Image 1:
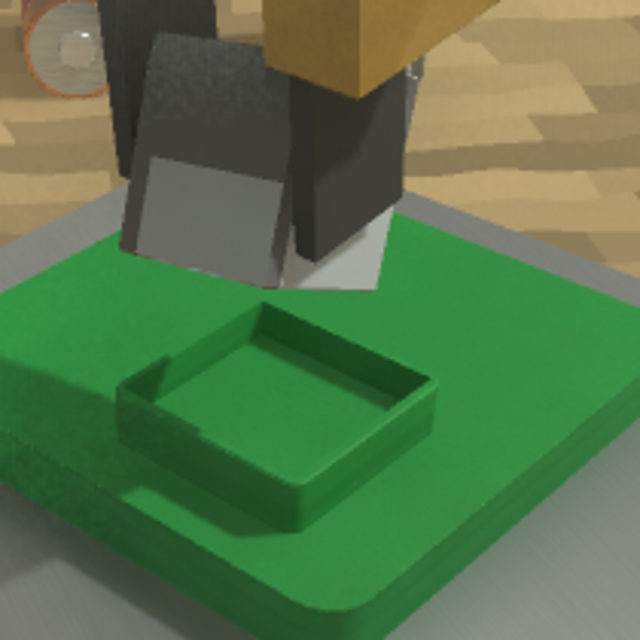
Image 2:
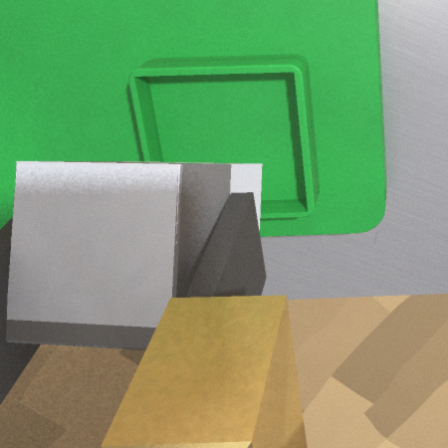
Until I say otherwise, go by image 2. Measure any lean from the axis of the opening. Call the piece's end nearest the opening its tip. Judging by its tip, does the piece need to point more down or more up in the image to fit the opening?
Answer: up
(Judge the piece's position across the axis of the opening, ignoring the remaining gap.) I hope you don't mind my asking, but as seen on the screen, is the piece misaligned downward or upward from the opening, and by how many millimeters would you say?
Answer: Downward, 7.8 mm
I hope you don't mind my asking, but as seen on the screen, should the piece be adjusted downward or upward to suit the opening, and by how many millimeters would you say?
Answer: Upward, 7.8 mm
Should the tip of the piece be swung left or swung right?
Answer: It should be swung left.
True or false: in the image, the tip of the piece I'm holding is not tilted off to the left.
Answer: True
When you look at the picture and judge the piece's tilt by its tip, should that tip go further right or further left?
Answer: The tip should go further left.
